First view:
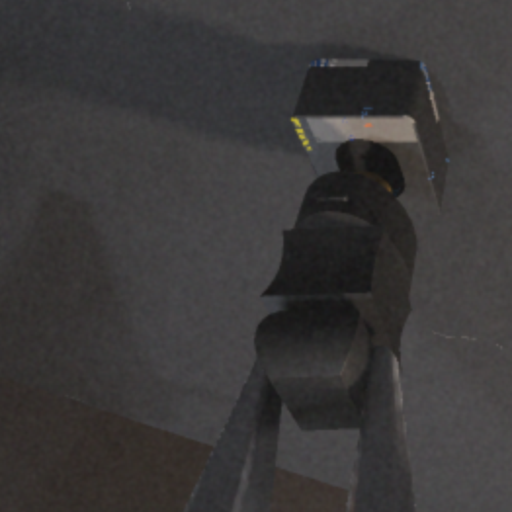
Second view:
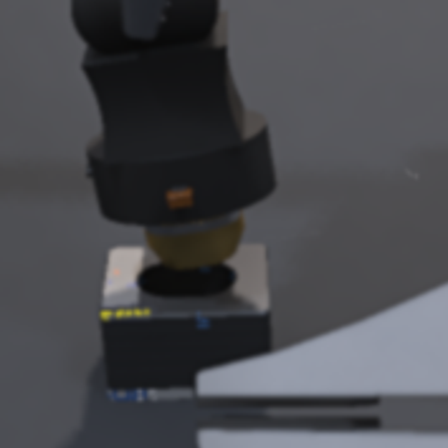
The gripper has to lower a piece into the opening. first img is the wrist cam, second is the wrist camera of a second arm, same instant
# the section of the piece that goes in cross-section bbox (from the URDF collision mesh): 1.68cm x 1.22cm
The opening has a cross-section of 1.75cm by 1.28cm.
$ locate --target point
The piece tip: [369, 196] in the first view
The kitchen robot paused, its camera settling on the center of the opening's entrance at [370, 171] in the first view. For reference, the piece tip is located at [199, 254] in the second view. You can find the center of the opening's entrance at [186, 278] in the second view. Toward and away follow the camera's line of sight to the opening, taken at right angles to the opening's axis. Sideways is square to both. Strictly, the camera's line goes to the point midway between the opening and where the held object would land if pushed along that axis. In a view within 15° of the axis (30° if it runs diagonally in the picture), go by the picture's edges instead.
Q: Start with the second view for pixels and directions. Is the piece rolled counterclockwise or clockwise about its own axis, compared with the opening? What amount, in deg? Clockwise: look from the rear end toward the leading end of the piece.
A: 0 degrees
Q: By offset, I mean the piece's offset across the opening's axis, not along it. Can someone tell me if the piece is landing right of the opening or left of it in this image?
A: It's landing right of it.
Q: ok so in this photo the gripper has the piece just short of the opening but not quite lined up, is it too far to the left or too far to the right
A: too far to the right
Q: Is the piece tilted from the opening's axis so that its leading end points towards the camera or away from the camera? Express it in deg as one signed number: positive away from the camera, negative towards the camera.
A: -3
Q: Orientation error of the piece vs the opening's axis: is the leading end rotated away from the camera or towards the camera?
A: Towards
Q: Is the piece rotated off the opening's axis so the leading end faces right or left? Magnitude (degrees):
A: 7 degrees right
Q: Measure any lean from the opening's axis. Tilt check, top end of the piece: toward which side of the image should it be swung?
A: Right
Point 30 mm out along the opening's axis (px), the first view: [343, 288]
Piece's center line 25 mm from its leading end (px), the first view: [348, 284]
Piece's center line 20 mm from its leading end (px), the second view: [178, 144]
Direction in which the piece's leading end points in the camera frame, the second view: [0.13, 0.84, 0.52]
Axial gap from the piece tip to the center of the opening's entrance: 4.7 mm
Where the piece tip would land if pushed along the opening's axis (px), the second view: [201, 278]
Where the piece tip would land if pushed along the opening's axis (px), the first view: [373, 180]
